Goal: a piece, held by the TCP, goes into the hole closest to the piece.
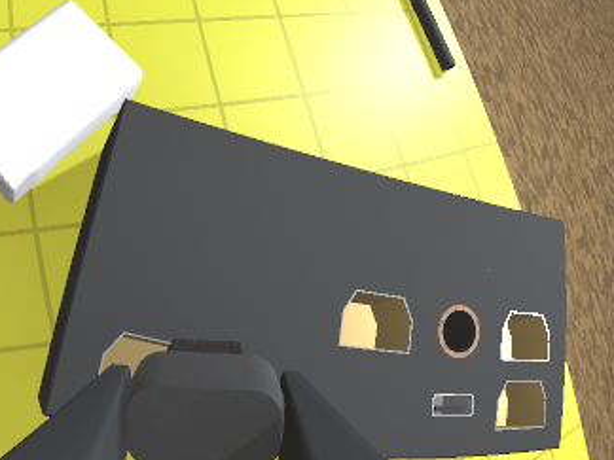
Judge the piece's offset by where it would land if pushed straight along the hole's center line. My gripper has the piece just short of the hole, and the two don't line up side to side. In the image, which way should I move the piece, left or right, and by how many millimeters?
Left, 10.2 mm
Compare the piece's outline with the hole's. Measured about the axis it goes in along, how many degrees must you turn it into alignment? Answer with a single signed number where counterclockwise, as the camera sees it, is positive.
-11 degrees
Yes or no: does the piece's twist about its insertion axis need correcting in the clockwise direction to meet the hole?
Yes
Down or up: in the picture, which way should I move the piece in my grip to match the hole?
down
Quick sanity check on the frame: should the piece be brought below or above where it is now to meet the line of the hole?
Below
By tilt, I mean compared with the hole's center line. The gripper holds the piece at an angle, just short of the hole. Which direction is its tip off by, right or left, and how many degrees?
Right, 17 degrees
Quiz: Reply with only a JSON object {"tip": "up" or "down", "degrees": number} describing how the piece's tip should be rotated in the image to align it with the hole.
{"tip": "down", "degrees": 14}
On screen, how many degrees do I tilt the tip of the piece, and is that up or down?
14°, down
